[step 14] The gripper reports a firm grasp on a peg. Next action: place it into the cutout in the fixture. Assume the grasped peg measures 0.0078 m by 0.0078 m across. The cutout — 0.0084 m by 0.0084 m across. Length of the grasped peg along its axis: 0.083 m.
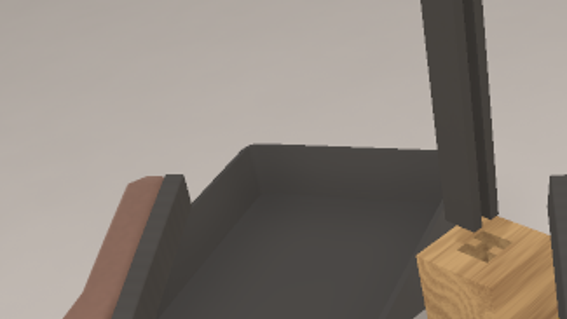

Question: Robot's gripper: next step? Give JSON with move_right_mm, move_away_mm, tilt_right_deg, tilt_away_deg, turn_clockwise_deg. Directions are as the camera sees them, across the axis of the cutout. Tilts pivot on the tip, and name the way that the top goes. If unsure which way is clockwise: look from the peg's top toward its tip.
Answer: {"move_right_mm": 1.8, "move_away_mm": -1.6, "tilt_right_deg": -2, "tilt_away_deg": 2, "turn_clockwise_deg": 0}
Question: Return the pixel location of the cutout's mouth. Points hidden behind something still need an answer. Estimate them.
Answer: (484, 246)
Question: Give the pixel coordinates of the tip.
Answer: (472, 218)
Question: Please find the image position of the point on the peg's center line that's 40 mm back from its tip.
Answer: (455, 39)
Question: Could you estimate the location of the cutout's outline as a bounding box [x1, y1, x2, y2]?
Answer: [459, 230, 510, 262]
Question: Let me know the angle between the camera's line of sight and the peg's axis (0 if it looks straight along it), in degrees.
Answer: 55 degrees
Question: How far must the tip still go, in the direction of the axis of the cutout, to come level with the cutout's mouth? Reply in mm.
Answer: 6.1 mm
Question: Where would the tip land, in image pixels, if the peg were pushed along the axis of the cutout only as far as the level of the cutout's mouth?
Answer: (475, 243)
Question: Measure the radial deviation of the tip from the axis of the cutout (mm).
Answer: 2.4 mm
